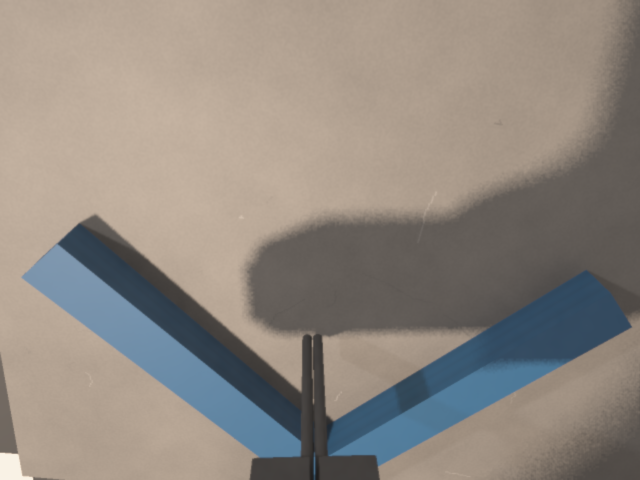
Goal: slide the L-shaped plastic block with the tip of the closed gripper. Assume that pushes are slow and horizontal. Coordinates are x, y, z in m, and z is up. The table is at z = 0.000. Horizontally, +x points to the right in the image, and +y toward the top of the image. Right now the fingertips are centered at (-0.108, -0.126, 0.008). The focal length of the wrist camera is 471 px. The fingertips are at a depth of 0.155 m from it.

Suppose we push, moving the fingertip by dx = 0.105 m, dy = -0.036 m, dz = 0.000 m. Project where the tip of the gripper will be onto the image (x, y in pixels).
(597, 417)

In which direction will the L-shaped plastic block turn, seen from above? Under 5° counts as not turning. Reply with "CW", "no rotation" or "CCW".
CW
